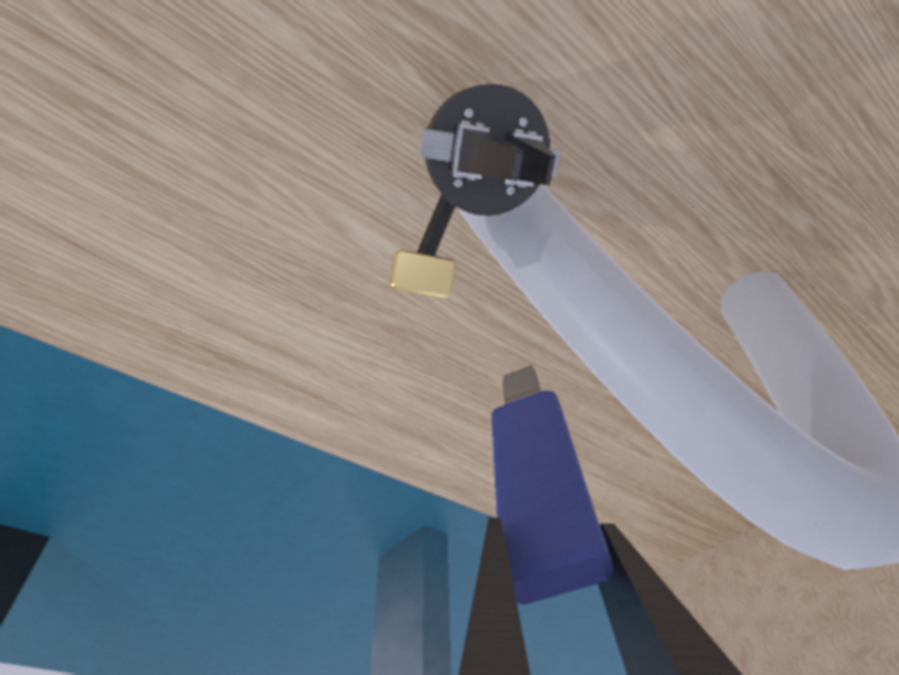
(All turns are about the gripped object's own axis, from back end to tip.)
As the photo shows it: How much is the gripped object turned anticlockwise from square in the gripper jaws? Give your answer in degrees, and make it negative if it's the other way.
28
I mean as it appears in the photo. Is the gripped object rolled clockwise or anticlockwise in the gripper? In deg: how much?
anticlockwise, 28 degrees
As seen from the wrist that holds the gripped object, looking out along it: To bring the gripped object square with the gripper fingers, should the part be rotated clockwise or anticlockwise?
clockwise
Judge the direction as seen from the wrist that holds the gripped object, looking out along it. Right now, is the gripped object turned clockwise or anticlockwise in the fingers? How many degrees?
anticlockwise, 28 degrees
